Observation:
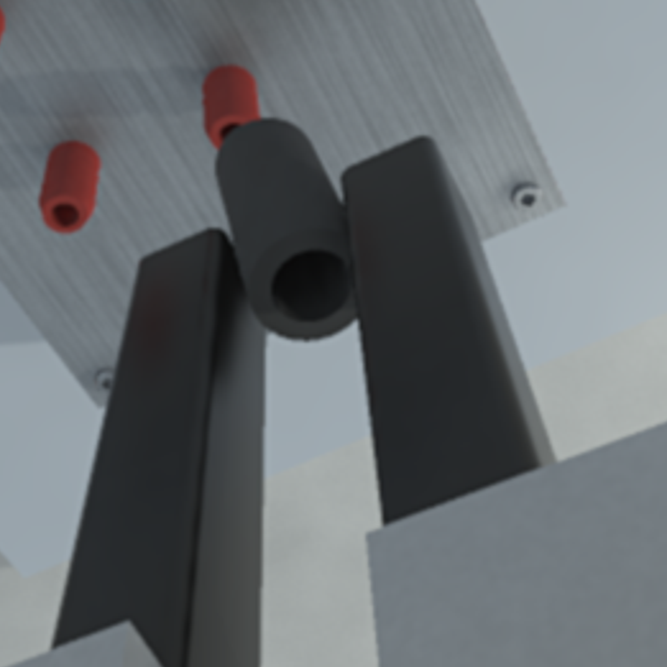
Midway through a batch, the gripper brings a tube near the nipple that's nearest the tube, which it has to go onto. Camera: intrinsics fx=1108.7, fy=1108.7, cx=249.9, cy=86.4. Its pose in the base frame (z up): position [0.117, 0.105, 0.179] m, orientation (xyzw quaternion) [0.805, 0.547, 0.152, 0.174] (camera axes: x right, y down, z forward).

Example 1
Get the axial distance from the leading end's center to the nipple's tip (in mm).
10.4
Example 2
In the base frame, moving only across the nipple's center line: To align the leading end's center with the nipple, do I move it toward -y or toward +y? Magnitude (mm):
4.1 mm -y
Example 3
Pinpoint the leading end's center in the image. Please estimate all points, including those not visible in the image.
(265, 164)
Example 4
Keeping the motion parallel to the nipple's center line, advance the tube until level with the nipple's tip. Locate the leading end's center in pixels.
(260, 128)
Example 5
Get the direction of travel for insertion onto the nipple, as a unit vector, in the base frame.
[0.00, 0.00, -1.00]
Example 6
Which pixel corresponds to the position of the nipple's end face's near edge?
(231, 115)
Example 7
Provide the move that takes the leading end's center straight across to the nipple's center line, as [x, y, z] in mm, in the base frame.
[-0.4, -4.1, 0.0]
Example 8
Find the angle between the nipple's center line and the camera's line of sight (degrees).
29.1
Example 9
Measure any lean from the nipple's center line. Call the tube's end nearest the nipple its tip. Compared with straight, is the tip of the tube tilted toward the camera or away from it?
The tip is tilted 6.0° away from the camera.
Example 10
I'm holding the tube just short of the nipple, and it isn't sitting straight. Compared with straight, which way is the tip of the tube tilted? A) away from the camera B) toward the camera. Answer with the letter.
A
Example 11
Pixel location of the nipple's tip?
(233, 135)
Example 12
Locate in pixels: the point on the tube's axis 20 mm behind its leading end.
(291, 232)
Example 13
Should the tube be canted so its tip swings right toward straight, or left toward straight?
Right
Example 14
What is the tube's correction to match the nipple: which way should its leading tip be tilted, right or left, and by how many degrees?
Right, 5.6 degrees
